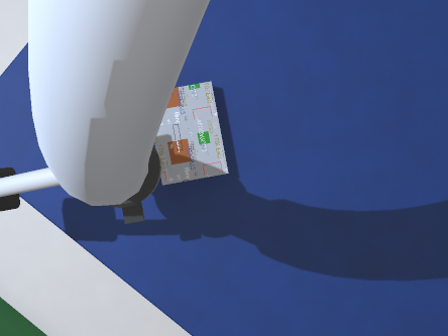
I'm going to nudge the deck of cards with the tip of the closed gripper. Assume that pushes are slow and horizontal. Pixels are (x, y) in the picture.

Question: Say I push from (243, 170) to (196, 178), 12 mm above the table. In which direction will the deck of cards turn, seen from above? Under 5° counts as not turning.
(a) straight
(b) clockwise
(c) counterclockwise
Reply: b
